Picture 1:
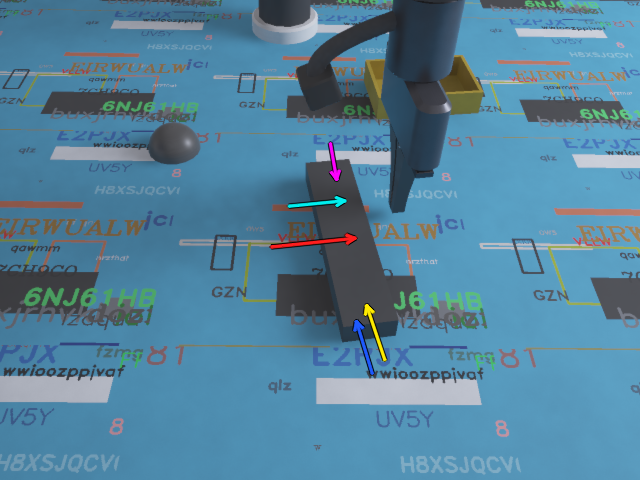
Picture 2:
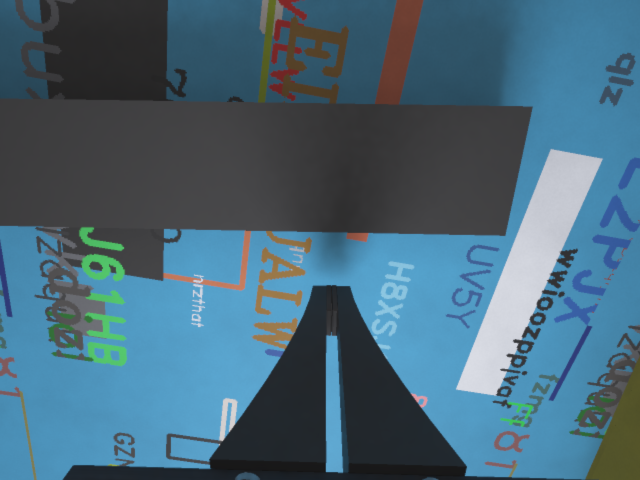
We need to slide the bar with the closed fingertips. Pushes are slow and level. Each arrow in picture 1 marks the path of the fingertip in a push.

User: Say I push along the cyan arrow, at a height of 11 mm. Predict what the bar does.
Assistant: It slides, and turns clockwise by about 20° (seen from above).
